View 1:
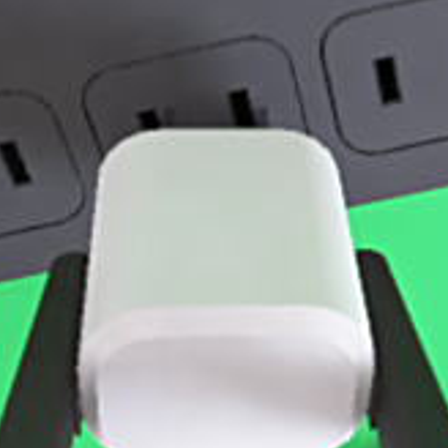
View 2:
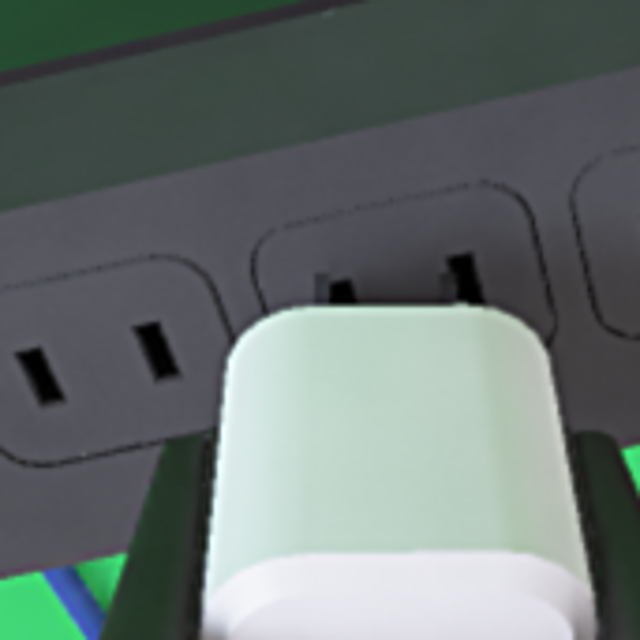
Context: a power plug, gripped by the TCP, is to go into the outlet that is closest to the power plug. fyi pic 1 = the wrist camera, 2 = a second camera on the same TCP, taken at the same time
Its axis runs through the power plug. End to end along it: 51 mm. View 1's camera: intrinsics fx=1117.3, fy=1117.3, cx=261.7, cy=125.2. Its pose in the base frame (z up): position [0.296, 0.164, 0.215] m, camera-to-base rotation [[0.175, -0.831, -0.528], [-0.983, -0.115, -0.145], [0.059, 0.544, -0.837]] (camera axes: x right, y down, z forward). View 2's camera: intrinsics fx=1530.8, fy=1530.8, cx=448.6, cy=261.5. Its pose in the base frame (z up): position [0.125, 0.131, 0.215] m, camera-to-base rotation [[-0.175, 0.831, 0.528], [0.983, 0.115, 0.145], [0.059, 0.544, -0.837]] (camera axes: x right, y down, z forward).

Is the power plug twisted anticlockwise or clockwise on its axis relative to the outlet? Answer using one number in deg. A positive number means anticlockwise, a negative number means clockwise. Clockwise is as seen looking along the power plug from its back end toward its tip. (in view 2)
-15
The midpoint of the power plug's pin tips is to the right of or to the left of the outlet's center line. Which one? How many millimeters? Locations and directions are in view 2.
Left, 2 mm
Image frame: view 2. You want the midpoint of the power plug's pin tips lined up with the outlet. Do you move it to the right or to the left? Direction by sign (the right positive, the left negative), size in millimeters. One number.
2
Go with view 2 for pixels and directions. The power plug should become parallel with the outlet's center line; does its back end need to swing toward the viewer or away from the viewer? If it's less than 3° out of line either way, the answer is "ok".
ok
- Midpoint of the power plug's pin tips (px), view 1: (215, 126)
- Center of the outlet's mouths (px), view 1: (198, 123)
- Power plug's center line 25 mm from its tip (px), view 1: (220, 239)
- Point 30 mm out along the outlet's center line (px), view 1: (201, 264)
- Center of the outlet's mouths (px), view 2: (406, 298)
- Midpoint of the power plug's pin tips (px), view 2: (384, 296)
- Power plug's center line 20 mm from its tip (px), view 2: (389, 419)
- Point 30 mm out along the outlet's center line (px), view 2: (419, 493)
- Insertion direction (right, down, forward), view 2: [-0.06, -0.54, 0.84]
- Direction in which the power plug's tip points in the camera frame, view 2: [-0.06, -0.54, 0.84]
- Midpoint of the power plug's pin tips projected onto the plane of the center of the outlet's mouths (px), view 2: (384, 295)
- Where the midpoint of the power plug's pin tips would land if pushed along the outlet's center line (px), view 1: (215, 125)
